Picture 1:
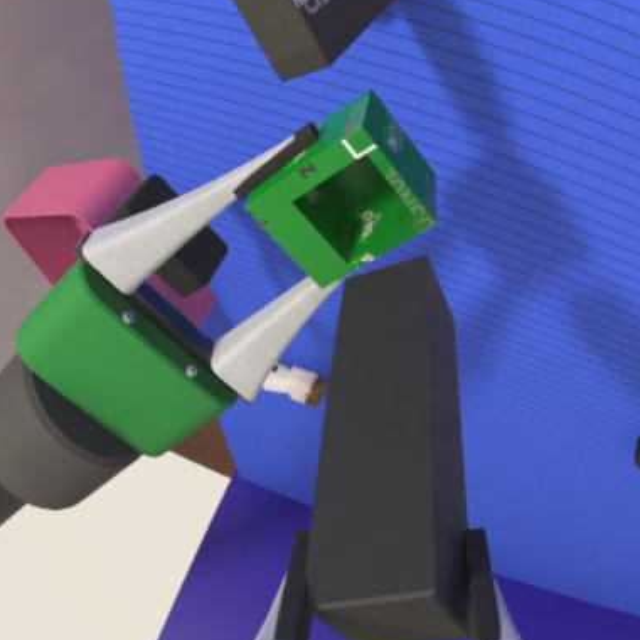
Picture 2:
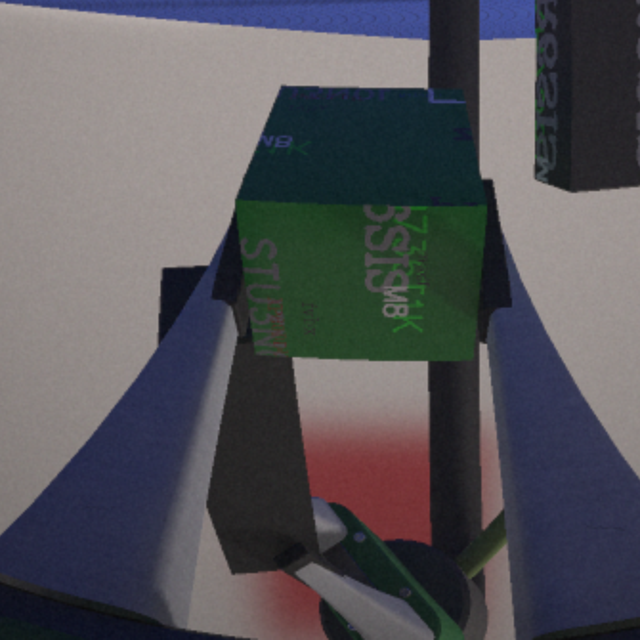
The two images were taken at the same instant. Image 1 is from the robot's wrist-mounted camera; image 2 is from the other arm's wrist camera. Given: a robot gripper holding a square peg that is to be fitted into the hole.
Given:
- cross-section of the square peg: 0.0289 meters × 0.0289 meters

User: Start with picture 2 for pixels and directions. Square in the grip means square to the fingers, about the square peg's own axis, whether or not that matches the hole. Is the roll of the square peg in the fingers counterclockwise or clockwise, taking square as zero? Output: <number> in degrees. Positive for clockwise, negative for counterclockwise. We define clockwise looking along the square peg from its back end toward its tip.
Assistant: -20
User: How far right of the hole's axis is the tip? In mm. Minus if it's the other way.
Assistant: -32.2
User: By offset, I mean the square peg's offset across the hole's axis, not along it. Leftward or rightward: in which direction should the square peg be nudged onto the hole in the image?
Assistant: Rightward
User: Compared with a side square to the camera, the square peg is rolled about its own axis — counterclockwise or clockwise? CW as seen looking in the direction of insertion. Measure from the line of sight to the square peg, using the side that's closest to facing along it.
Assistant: Counterclockwise
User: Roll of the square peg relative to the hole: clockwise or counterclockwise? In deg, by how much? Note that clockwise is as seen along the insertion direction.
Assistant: Clockwise, 14 deg
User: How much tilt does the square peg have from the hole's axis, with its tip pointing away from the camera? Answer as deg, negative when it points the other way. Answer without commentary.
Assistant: 0
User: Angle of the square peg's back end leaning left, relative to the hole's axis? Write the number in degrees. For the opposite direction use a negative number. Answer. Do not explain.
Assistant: 0
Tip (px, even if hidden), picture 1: [400, 298]
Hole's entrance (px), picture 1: [355, 211]
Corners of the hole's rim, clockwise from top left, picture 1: [291, 202], [366, 153], [420, 222], [347, 264]
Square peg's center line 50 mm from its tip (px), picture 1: [397, 409]
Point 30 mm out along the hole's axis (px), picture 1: [346, 265]
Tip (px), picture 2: [220, 299]
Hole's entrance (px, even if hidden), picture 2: [359, 268]
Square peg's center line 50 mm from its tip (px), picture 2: [245, 429]
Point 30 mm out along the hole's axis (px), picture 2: [362, 359]
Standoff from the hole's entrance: 8.3 mm
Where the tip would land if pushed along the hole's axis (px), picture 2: [215, 272]
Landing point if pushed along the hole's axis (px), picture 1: [401, 283]
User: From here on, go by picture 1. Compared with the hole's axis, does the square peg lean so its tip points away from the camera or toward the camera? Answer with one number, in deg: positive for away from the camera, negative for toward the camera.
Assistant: 0
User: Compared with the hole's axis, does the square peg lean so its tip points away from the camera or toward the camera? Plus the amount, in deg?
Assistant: 0 deg
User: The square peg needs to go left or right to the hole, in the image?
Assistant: Left
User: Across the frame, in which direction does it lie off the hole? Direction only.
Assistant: right
